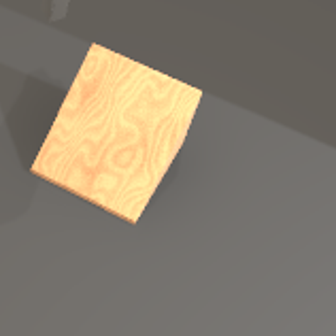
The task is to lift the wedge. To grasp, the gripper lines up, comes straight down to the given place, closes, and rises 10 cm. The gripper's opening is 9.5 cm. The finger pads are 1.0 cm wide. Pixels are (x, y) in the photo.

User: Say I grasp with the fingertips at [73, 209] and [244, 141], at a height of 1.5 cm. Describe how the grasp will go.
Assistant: It slips out of the fingers as they lift.
